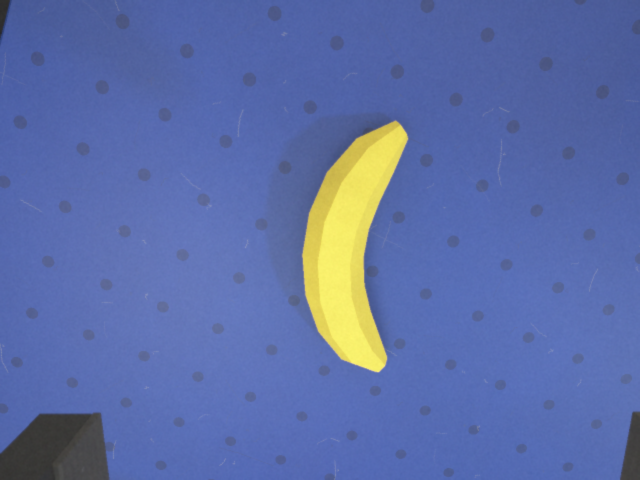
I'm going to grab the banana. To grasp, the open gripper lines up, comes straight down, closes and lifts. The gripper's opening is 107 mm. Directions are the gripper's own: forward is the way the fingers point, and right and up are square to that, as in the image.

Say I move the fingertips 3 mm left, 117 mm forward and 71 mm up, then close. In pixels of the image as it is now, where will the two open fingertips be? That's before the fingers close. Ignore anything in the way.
(209, 116) and (461, 116)

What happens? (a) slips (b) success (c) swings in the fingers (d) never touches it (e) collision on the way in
a

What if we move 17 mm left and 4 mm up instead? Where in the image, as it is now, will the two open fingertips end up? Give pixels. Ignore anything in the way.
(19, 435) and (541, 434)

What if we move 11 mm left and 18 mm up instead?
(41, 371) and (583, 370)

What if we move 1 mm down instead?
(107, 456) and (623, 455)
